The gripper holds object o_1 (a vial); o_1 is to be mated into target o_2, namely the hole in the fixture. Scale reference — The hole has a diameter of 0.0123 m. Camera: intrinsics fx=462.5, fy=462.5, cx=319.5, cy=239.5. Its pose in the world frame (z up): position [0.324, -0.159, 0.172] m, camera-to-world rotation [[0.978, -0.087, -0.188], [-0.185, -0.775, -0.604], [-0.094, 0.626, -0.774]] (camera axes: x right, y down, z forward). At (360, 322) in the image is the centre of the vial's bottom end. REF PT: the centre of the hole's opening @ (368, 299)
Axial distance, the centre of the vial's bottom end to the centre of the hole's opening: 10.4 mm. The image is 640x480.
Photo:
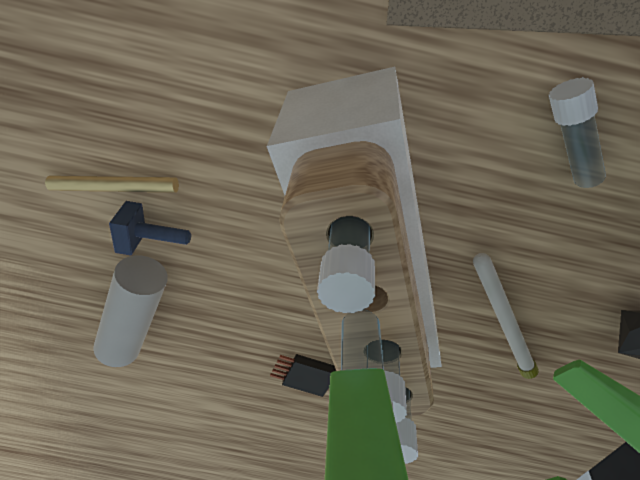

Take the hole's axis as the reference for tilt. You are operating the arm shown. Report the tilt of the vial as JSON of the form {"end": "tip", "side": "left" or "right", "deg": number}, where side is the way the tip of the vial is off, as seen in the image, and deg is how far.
{"end": "tip", "side": "left", "deg": 2.8}
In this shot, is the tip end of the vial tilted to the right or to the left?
It's tilted to the left.
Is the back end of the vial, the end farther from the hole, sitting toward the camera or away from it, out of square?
Toward the camera
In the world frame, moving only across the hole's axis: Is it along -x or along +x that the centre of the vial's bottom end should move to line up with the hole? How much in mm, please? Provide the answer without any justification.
+x, 1.9 mm
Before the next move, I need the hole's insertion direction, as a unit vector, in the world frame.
[0.00, 0.00, -1.00]
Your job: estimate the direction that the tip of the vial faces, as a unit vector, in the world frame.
[-0.07, -0.14, -0.99]
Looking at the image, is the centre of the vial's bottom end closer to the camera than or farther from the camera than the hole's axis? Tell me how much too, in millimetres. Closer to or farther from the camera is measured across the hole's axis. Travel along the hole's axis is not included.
Closer, 1.3 mm
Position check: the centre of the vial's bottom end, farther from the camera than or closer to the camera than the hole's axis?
Closer
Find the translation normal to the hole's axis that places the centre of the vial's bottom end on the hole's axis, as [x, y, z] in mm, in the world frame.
[1.9, -1.6, 0.0]
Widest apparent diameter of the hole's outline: 40 px
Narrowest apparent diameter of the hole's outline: 27 px
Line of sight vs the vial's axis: 40.6 degrees
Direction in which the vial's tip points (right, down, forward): [0.05, -0.51, 0.86]
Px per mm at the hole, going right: 3.3
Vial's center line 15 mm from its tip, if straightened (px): (359, 365)
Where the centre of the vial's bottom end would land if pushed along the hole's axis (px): (361, 296)
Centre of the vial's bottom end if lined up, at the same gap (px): (367, 325)
